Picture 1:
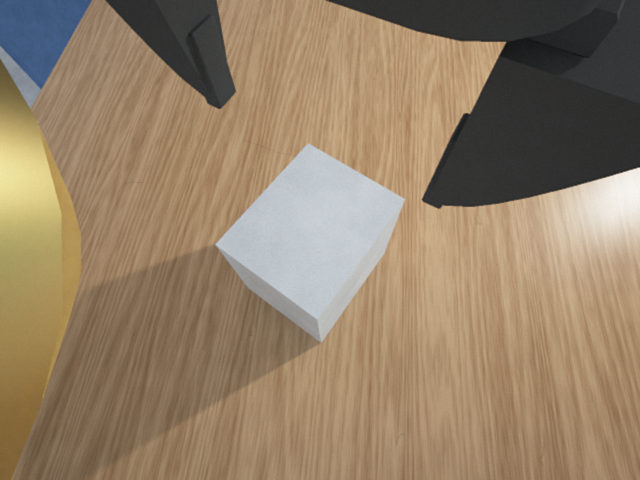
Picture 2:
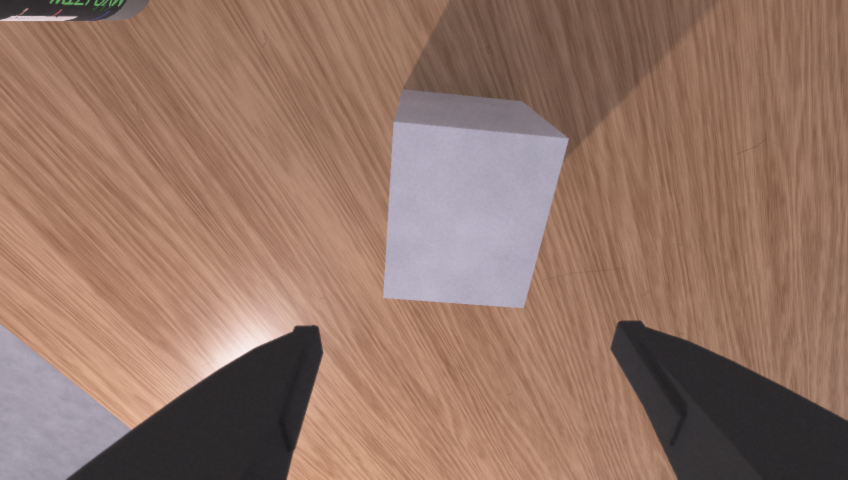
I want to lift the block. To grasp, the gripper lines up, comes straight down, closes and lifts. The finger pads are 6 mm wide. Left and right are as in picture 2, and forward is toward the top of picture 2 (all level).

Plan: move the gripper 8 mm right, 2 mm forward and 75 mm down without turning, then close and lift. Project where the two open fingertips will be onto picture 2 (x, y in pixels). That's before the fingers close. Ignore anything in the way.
[380, 205] and [555, 202]

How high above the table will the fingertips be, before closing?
51 mm

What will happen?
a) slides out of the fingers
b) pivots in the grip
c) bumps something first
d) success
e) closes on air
d
